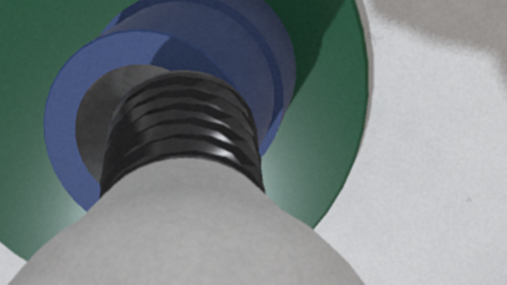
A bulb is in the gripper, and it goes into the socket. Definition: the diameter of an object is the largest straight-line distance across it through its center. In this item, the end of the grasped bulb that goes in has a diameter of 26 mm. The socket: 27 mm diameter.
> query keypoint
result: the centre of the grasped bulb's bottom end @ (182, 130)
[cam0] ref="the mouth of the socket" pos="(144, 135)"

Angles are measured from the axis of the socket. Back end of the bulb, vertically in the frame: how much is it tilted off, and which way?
14°, down
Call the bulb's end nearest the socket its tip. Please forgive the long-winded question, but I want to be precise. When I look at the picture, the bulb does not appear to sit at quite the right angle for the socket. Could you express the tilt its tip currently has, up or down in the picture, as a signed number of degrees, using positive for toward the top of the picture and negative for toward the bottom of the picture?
+14°
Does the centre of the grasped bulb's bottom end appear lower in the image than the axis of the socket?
no
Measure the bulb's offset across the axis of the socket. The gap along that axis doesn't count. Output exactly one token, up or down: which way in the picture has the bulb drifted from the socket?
up
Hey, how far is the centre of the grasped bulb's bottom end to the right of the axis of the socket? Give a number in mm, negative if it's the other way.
8.8
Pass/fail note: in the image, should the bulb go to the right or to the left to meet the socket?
To the left
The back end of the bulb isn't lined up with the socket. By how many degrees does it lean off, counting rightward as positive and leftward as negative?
+15°
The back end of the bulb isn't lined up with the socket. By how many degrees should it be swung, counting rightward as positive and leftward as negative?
-15°
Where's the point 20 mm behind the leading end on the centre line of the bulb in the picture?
(183, 205)
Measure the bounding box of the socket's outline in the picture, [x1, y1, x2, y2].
[75, 64, 215, 204]
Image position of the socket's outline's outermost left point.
(75, 130)
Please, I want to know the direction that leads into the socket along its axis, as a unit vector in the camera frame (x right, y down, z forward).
[0.18, -0.14, 0.97]
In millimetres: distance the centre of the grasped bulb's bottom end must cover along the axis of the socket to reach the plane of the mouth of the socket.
5.9 mm
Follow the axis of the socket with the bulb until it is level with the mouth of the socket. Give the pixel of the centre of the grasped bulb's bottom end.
(190, 119)
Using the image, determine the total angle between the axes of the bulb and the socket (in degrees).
21
